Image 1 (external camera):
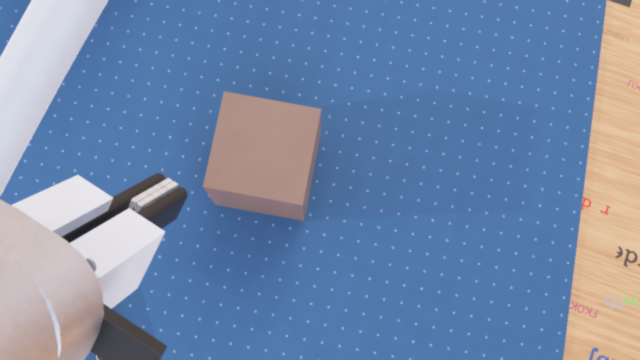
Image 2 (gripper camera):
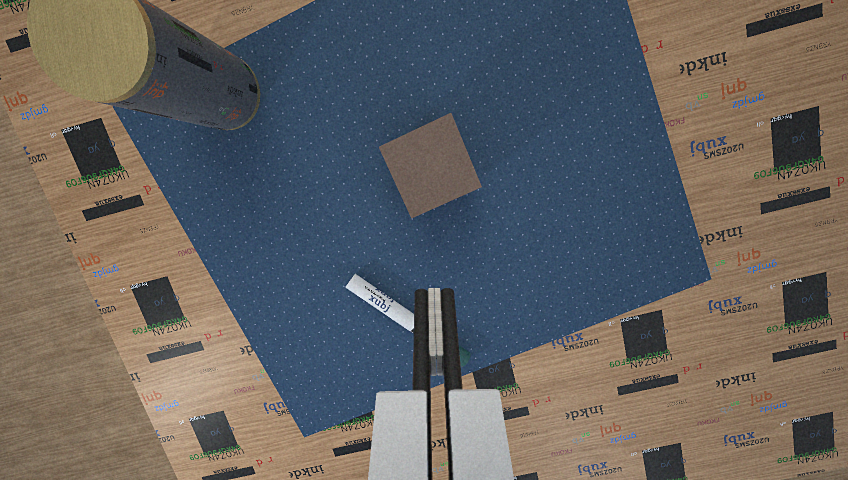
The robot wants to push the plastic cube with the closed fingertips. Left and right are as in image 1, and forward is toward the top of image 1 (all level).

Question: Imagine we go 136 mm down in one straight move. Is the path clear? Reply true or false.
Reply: true
